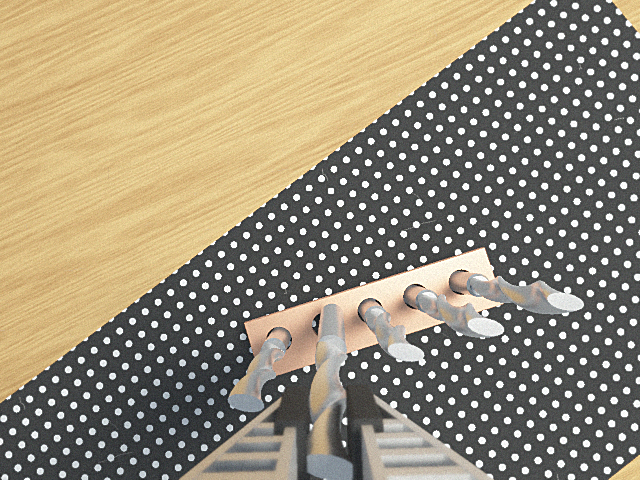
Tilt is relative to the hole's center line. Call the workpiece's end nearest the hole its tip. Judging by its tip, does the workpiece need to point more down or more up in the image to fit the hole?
down

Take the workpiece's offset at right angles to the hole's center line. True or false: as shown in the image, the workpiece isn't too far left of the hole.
True

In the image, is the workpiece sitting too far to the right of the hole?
Yes

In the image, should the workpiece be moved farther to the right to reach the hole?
No

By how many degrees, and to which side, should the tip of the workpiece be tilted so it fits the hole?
2° to the left

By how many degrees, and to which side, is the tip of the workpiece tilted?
2° to the right

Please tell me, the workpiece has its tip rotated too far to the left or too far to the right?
Too far to the right.

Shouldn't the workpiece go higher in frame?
No

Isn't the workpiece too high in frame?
Yes

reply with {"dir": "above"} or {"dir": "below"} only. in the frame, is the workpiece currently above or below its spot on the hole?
{"dir": "above"}
